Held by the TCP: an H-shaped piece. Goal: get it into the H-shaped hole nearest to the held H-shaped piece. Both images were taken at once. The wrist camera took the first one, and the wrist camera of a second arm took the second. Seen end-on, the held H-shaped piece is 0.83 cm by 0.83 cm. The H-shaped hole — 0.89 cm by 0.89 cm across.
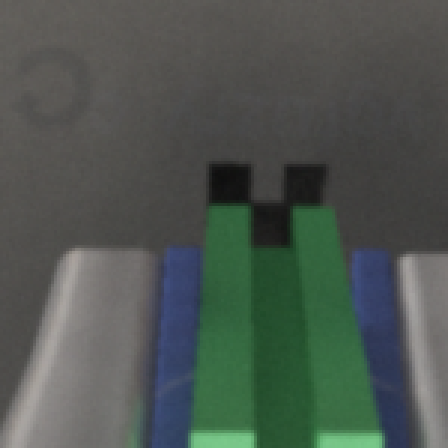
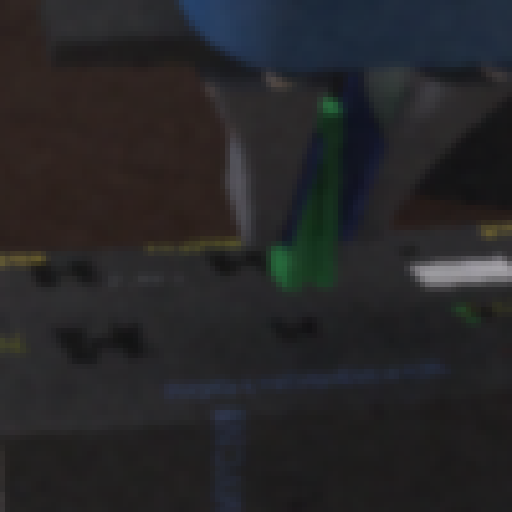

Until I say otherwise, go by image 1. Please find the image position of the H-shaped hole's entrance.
[266, 225]
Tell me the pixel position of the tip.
[269, 269]
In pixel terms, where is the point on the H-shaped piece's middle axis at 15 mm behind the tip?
[275, 369]
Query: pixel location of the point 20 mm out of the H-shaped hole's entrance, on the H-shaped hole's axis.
[273, 337]
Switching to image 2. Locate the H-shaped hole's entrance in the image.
[299, 329]
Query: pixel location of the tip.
[302, 279]
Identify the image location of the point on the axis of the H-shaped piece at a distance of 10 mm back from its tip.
[305, 224]
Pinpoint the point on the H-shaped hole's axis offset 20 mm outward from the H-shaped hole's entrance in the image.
[305, 219]
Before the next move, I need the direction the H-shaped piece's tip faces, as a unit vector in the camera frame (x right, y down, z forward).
[-0.06, 0.98, 0.16]
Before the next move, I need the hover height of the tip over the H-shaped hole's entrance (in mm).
9.1 mm
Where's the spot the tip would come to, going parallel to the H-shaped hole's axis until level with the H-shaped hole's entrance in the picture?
[299, 329]
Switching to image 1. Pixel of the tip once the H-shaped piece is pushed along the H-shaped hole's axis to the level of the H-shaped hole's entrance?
[266, 225]
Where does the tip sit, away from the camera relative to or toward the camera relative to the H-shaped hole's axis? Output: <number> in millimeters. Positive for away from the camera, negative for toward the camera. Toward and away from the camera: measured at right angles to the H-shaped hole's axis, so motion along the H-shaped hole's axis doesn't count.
0.0
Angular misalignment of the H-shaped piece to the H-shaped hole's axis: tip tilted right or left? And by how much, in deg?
0 deg
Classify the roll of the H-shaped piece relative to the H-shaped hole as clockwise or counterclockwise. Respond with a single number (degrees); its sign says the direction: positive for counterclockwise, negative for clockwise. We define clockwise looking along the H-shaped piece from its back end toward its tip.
0
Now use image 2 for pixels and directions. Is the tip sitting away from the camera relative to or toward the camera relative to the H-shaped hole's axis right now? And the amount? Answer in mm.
0.0 mm
